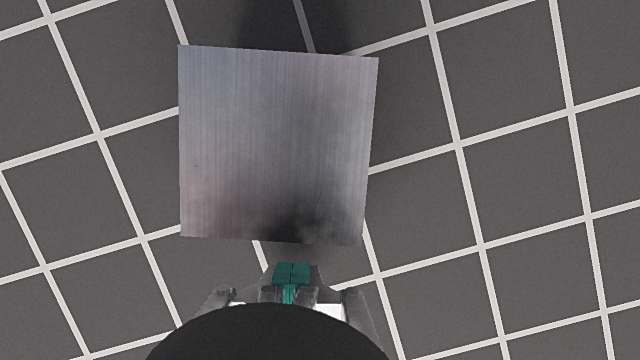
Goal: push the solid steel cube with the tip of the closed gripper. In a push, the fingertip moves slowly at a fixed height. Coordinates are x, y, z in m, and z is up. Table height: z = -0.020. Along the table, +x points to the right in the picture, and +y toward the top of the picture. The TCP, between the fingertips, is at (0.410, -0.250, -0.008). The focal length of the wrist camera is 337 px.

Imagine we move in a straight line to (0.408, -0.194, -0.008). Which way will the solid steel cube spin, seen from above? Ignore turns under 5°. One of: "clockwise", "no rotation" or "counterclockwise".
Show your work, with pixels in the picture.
The push goes from (293, 285) to (286, 151).
In the picture, it goes mostly up.
The center of mass is at (284, 143). Projected to the push's height, it's at (288, 140).
The push's line passes through the center of mass.
Pushing up, through the center of mass, slides it with almost no turn.
Answer: no rotation

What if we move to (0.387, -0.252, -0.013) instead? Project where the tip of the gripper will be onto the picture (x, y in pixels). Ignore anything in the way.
(240, 283)
